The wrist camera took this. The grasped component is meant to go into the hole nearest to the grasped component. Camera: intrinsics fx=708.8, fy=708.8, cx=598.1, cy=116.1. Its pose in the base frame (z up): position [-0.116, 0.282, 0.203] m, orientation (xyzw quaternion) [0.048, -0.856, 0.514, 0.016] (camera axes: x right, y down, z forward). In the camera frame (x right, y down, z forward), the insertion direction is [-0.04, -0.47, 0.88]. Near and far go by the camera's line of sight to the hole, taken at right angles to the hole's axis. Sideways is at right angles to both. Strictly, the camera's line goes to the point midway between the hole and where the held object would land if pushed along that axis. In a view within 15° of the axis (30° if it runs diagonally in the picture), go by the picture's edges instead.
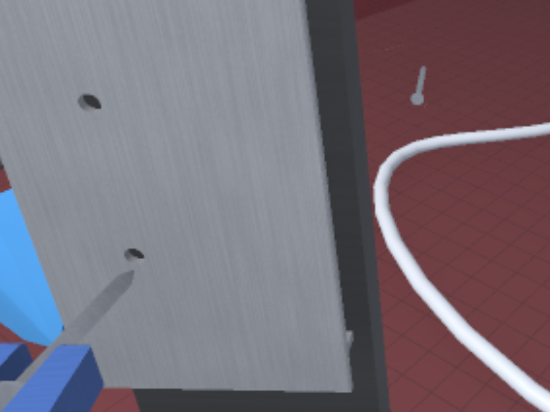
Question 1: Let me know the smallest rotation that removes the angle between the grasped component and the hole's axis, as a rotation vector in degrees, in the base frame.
[-15, -2, -9]
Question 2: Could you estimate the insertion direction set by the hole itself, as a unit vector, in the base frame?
[0.11, -0.99, 0.00]
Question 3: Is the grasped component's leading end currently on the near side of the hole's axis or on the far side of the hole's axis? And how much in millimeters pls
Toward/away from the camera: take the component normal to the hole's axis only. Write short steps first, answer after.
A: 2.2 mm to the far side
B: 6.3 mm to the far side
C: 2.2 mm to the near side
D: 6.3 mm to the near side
Tip at (133, 271), hole at (134, 256)
Gap along the axis ≈ 1.7 mm
Pushed straight in, it lands at (137, 266)
Its miss has a component of 7.5 px to the far side
Scale that way ≈ 3.39 px/mm
Offset = 7.5 / 3.39 = 2.2 mm
Answer: A
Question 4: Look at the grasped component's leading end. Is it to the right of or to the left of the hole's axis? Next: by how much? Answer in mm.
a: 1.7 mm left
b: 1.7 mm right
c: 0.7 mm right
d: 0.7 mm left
b
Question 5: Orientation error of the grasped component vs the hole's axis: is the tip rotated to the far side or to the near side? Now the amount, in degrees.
Far side, 17°
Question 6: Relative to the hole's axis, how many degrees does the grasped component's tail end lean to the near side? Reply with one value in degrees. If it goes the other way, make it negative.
17
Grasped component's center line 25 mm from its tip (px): (78, 329)
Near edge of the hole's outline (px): (138, 250)
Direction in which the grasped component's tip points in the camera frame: [-0.21, -0.24, 0.95]
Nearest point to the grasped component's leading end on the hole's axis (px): (130, 261)
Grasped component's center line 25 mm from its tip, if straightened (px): (63, 357)
